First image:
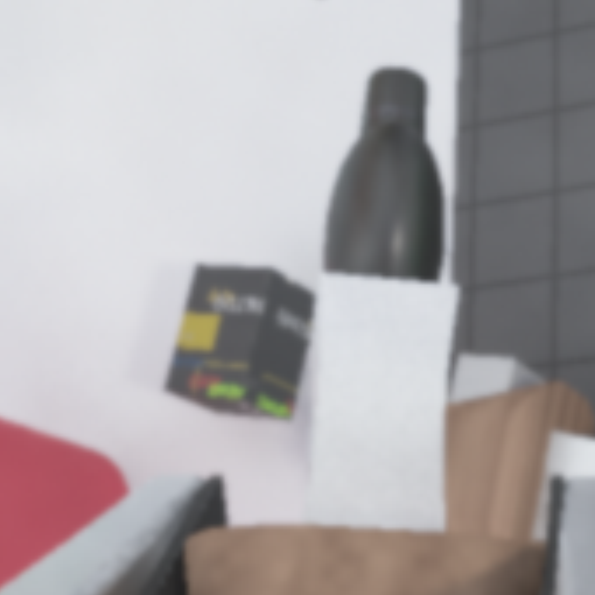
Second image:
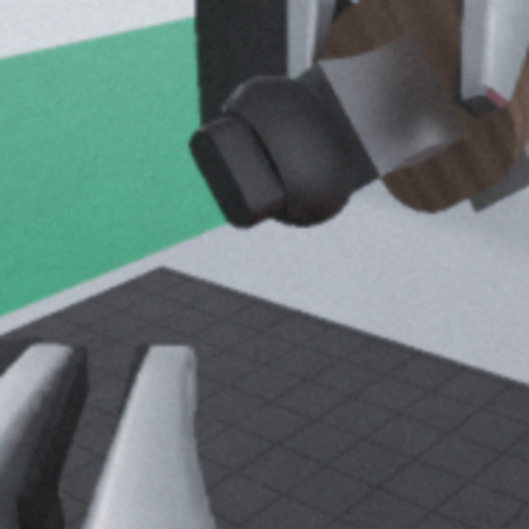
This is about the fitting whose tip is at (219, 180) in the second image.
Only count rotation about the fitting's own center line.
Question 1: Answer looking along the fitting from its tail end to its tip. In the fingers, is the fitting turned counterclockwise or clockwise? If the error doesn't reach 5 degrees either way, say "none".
Clockwise

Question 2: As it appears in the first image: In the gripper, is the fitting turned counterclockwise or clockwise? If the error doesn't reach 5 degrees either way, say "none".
Clockwise

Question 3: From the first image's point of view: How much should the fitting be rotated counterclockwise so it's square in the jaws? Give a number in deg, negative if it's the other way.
14
